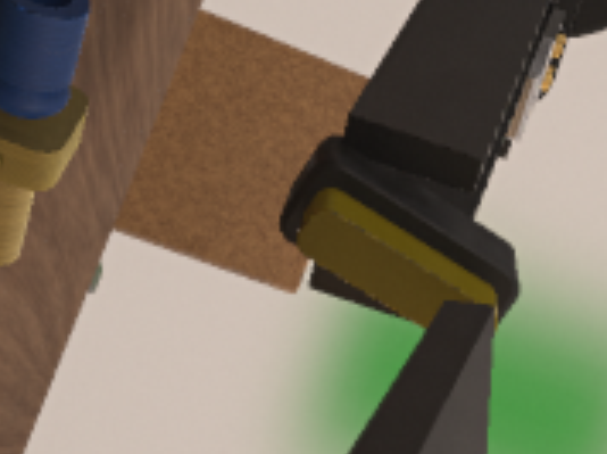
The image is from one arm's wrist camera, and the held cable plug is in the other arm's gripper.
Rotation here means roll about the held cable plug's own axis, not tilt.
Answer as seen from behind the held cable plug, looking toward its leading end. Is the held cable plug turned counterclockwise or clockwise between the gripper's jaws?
Counterclockwise

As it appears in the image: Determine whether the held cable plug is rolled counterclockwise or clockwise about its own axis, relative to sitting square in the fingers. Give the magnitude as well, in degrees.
19° clockwise

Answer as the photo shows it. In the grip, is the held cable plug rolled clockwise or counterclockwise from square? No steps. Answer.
Clockwise
